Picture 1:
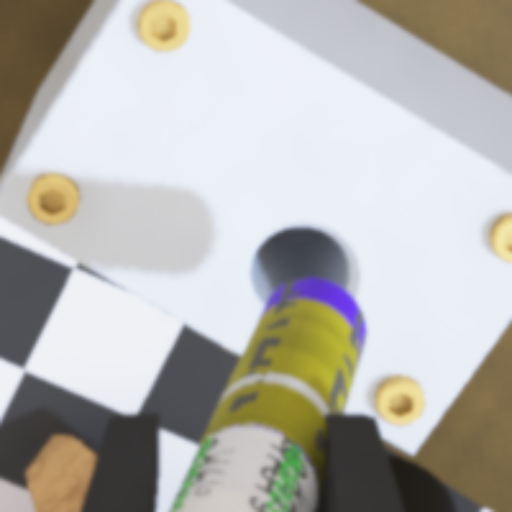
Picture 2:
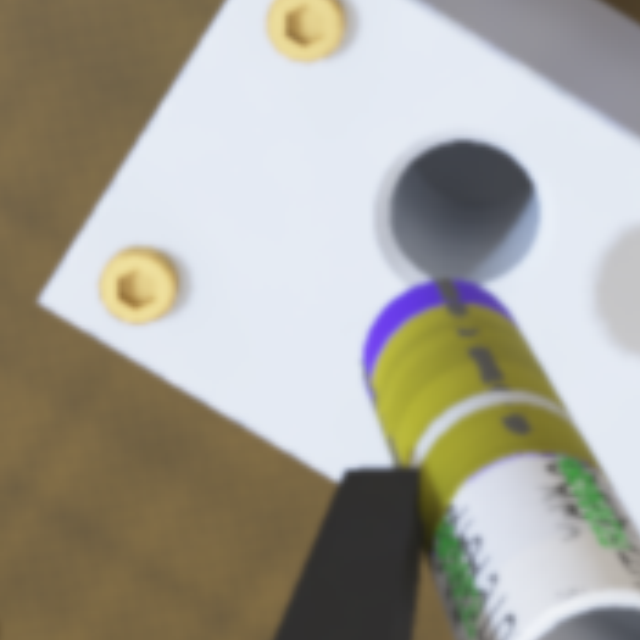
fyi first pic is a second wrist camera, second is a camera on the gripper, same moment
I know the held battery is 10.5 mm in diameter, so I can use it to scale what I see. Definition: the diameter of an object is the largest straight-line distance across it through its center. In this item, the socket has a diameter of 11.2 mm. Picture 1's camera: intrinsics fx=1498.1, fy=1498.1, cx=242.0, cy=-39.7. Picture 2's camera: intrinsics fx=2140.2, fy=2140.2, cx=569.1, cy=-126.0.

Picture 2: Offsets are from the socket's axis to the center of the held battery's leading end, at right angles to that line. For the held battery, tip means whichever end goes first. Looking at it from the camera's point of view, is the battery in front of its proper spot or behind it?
behind
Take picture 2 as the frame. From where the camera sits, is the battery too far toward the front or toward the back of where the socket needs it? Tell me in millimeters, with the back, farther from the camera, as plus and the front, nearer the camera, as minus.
+3 mm
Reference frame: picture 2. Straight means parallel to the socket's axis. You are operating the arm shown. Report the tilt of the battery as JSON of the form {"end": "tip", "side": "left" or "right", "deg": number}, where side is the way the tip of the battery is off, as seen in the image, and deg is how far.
{"end": "tip", "side": "left", "deg": 12}
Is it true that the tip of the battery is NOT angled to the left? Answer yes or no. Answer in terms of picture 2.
no
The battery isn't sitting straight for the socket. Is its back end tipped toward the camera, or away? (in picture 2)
Toward
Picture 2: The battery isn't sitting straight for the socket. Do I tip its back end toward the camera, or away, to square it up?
Away
